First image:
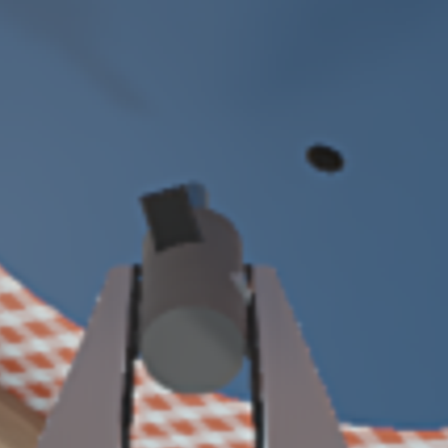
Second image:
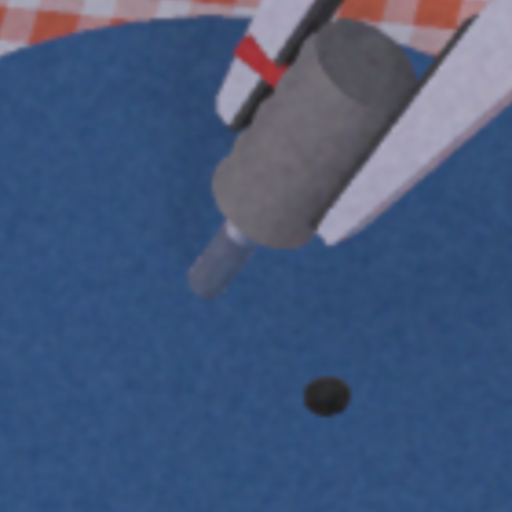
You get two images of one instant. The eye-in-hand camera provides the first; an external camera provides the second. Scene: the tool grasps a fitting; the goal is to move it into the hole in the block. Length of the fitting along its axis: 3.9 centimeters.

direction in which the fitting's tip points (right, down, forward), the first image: [0.00, -0.46, 0.89]
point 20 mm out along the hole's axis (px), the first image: (280, 276)
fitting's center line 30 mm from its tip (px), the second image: (326, 118)
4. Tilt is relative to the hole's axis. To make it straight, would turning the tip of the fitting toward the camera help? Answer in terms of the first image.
Yes
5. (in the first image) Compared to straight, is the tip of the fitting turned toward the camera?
No
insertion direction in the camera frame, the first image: [0.33, -0.77, 0.55]
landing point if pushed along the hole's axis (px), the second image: (216, 330)
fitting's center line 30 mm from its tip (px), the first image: (192, 310)
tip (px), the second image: (205, 283)
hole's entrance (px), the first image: (324, 159)
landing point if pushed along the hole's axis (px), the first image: (214, 146)
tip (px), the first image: (192, 196)
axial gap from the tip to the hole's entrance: 9 mm
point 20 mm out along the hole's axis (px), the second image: (308, 292)
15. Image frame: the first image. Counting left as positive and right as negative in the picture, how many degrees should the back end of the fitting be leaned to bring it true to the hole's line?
11°
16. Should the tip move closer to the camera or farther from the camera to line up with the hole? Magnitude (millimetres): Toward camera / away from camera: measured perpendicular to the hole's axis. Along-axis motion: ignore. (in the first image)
closer, 7 mm
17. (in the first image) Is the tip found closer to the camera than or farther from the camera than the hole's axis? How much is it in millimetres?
farther, 7 mm
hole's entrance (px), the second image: (327, 396)
